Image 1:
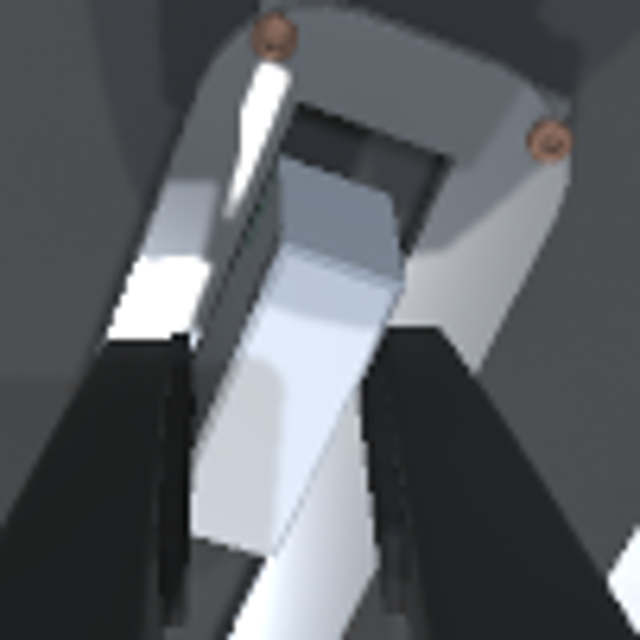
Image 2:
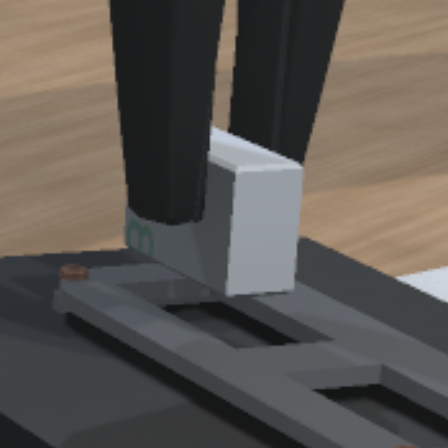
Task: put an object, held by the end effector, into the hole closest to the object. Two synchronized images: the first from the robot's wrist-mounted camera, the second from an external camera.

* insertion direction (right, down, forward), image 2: [-0.05, 0.95, 0.30]
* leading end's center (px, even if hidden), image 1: (276, 307)
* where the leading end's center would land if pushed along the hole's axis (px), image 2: (202, 313)
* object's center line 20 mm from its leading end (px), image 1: (279, 399)

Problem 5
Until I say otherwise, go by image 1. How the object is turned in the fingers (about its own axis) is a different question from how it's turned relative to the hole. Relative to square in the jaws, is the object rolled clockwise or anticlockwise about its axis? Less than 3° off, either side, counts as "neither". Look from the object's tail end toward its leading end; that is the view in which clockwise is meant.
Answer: clockwise
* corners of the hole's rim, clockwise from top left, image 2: (115, 283), (211, 276), (336, 340), (236, 349)
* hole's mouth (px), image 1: (309, 284)
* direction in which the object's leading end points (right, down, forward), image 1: [-0.06, -0.48, 0.87]
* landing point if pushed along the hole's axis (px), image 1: (275, 275)
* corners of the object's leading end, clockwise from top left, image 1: (283, 161), (379, 196), (269, 439), (179, 411)
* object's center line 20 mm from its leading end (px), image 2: (214, 158)
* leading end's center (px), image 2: (206, 270)
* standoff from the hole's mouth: 7.7 mm
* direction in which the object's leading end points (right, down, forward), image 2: [-0.04, 0.95, 0.30]

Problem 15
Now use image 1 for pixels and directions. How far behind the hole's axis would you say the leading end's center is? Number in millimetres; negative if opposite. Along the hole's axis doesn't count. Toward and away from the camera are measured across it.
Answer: -1.5

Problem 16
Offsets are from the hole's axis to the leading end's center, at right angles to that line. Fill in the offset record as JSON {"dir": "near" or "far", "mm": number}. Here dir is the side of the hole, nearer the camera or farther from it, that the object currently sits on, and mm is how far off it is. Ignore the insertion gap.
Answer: {"dir": "near", "mm": 1.5}

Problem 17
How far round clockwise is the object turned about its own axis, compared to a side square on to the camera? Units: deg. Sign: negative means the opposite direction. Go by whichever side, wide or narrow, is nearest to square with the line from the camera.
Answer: 23
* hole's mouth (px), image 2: (223, 311)
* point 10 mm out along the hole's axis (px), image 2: (227, 256)

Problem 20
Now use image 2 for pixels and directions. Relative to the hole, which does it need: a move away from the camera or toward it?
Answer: away

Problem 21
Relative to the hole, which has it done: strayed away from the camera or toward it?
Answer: toward
